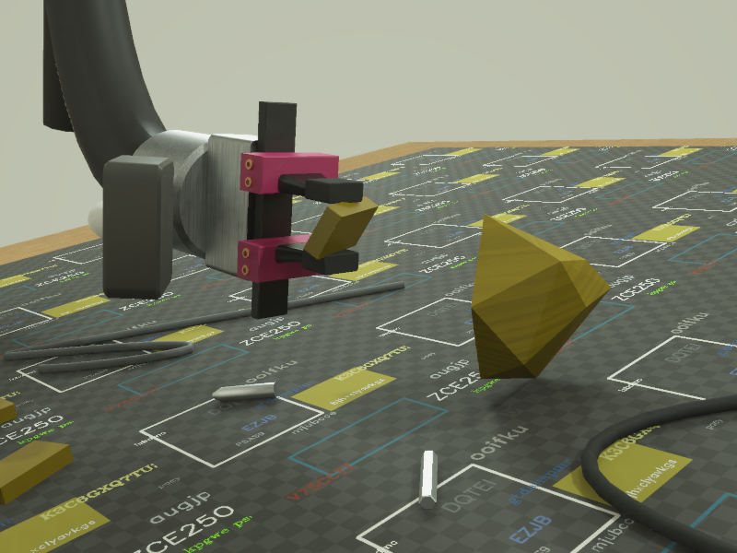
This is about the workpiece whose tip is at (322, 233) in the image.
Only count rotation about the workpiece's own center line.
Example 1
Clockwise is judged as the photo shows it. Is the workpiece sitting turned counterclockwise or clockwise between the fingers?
Clockwise

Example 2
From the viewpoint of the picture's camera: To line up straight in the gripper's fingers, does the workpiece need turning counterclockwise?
Yes

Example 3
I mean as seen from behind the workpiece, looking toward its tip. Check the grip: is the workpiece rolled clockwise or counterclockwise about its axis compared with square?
Counterclockwise
